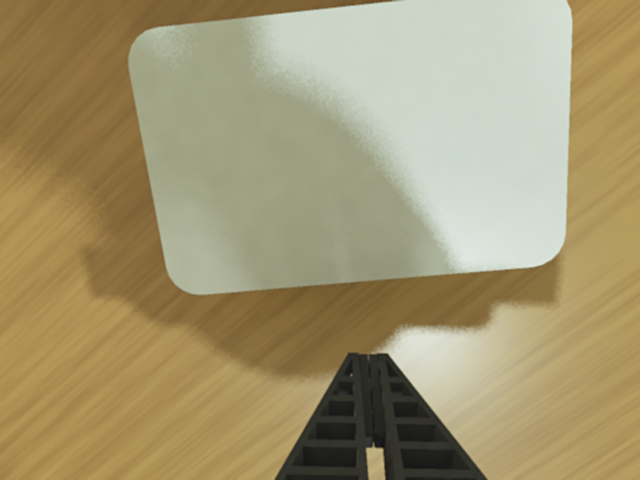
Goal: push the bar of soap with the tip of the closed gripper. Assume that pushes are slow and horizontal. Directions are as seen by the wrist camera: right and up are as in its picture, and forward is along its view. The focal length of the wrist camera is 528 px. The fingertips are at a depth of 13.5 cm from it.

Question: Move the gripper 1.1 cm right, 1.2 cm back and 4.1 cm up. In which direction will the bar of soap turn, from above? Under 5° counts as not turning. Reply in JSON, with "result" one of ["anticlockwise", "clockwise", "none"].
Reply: {"result": "anticlockwise"}

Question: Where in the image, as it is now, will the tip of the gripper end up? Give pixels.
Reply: (419, 196)

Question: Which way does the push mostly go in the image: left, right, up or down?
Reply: up

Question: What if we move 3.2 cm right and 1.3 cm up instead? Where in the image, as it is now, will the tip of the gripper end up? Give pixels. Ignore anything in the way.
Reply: (492, 308)
